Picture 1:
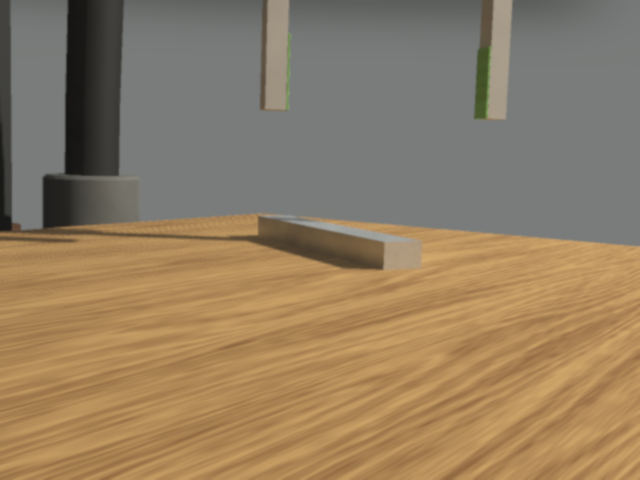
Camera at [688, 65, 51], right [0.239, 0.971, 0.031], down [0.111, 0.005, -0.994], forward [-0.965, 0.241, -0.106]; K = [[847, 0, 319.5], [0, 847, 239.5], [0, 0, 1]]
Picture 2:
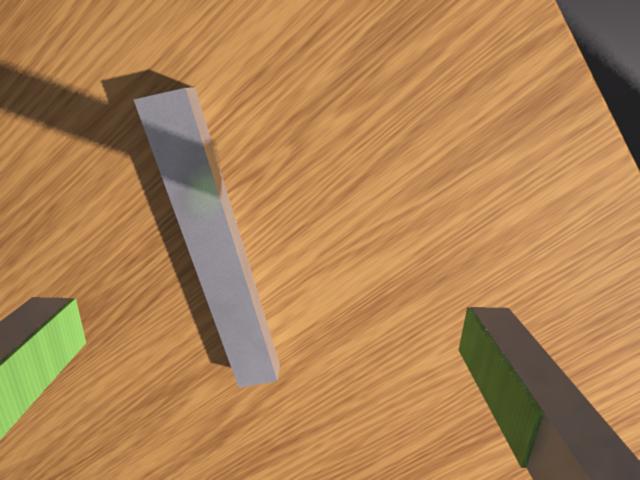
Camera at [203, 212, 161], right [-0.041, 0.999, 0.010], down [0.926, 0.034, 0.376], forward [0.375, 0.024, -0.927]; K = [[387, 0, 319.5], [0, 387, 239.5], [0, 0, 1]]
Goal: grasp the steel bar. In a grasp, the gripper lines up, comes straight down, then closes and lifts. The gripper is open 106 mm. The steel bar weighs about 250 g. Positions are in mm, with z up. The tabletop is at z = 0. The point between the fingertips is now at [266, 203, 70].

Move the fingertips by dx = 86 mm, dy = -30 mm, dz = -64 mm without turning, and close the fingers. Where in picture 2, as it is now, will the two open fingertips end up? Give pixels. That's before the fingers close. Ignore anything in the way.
[124, 391] and [331, 394]

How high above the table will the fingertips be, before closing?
6 mm

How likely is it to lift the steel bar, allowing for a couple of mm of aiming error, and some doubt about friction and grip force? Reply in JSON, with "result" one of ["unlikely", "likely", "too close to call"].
{"result": "unlikely"}
